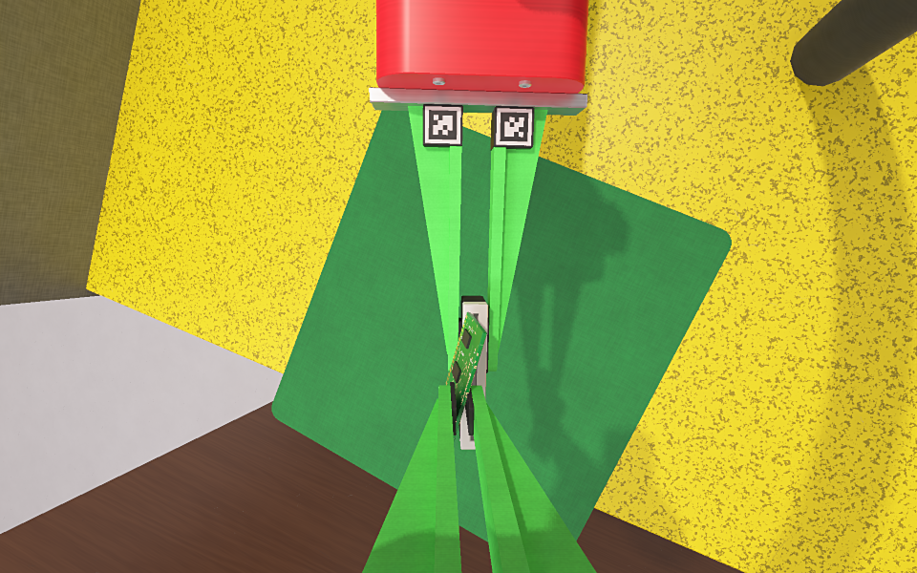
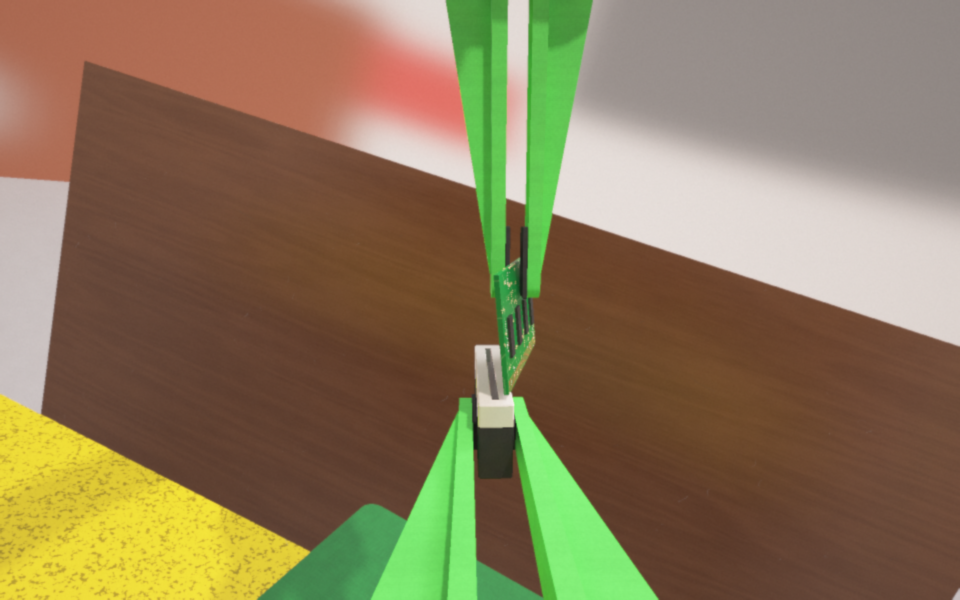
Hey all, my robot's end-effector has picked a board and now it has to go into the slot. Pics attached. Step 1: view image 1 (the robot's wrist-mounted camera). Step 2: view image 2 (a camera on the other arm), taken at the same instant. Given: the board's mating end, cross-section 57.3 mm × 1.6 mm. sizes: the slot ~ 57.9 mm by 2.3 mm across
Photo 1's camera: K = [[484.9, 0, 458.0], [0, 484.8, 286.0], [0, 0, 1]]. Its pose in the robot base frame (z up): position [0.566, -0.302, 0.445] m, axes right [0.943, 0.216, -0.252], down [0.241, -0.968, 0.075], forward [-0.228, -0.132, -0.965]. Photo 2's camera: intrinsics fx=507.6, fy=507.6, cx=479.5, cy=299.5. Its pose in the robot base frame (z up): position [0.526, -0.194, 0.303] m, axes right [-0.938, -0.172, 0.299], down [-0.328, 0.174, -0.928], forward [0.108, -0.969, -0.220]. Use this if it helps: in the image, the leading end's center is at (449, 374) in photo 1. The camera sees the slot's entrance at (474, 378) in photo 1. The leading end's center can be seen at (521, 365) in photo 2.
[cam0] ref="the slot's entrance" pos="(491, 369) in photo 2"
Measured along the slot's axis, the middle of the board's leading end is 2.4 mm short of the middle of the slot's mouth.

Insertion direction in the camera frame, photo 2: [-0.01, 0.98, 0.18]

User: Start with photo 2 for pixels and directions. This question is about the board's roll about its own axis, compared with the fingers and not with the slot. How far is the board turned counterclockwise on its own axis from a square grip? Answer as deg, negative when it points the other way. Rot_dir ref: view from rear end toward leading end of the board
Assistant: -15.5
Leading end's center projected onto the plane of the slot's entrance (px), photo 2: (521, 372)
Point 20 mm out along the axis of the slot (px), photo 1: (477, 395)
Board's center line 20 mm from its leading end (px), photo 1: (456, 391)

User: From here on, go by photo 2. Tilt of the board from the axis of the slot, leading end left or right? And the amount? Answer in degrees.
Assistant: 5.6° right

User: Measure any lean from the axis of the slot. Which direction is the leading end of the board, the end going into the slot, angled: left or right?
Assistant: right

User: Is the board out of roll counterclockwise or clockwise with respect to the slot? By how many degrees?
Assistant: 15.5° clockwise

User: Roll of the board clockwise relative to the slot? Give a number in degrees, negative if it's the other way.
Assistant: +15.5

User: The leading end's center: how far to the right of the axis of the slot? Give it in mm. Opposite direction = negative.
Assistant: +11.0

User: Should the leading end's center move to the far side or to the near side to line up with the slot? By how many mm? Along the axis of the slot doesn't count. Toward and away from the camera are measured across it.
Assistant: 1.8 mm to the far side

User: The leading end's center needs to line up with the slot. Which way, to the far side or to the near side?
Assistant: Far side
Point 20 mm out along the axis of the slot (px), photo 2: (491, 315)
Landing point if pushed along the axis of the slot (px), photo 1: (449, 372)
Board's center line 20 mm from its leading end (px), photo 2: (517, 310)
